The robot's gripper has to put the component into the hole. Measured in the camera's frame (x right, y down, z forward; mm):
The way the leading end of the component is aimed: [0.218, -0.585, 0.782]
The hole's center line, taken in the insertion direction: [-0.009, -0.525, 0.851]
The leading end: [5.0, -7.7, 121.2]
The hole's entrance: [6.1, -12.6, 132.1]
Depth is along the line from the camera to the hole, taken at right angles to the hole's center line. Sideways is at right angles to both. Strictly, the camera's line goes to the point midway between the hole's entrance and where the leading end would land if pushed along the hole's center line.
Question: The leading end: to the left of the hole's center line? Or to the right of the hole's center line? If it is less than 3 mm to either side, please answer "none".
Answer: none

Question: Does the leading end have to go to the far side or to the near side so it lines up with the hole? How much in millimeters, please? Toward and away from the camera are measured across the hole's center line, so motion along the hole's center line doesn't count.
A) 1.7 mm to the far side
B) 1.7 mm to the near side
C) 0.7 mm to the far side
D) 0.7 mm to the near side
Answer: A

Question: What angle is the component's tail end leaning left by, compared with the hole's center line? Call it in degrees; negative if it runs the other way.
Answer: 14

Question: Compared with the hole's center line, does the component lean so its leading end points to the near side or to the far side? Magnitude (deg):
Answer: 4° to the near side
